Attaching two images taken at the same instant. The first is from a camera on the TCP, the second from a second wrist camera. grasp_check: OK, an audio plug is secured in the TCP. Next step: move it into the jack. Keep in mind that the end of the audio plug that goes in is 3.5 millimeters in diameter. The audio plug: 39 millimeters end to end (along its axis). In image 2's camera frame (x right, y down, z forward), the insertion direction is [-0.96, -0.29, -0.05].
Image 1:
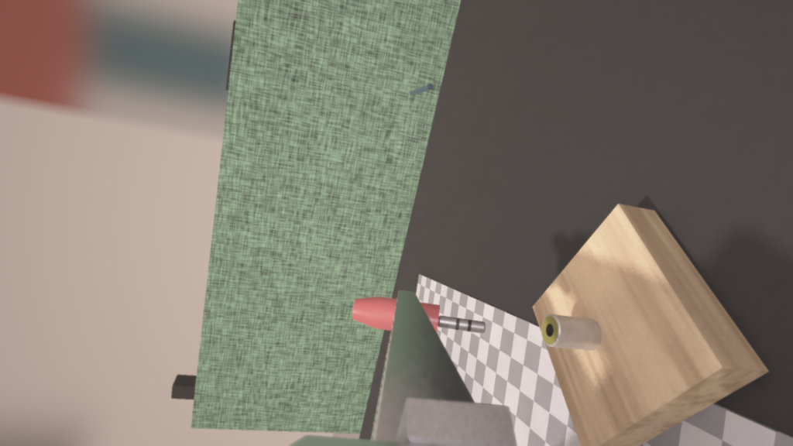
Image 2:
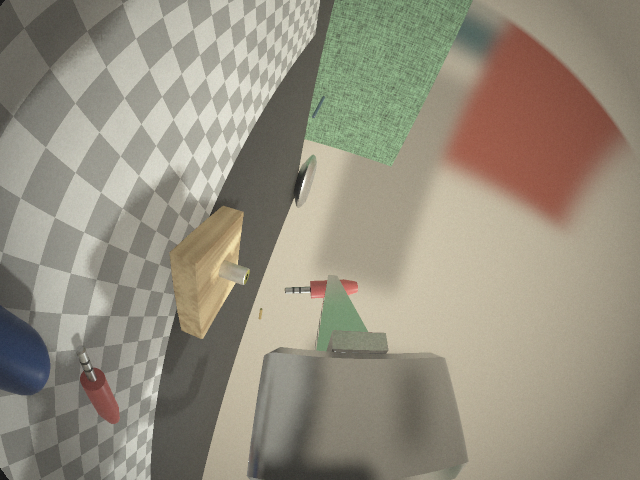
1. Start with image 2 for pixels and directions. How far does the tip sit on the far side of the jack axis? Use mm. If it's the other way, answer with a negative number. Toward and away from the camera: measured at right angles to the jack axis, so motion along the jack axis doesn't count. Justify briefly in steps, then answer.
Image 2: tip at (284,290), jack at (246,276)
Image 1: tip at (484,327), jack at (549,330)
Let g be the gap along the axis, d the offset away from image 2's camera, and s the offset downward in image 2
s ≈ 0.8 mm
In image 2 it looks 21.7 mm out along the axis: 0.98 g + 0.21 d = 21.7
In image 1 it looks 1.2 mm across the axis (down is positive): -0.99 d + 0.13 s = 1.2
Solving: g = 22.4 mm, d = -1.1 mm
=> -1.1

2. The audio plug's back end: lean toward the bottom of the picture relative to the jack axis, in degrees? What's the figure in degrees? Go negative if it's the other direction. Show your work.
Tip at (284,290)
30 mm back along its center line: (339,288)
If it were straight, that would be at (338,305)
The difference has a component of 17.6 px toward the top of the picture
At about 1.82 px/mm, that's 17.6 / 1.82 = 9.7 mm
Its back end leans asin(9.7 / 30) = 19° that way, so its tip points toward the bottom of the picture
=> -19
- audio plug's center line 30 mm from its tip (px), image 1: (385,313)
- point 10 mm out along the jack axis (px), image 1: (521,327)
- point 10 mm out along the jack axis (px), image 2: (263,282)
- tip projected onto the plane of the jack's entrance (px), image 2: (245,278)
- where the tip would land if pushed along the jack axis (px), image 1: (550,334)

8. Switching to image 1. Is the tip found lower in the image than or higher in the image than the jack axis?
lower

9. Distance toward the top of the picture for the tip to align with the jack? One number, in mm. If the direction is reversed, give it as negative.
1.2

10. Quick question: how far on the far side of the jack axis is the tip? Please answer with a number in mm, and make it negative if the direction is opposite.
-0.7

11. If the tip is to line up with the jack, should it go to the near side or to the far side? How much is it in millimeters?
far side, 0.7 mm
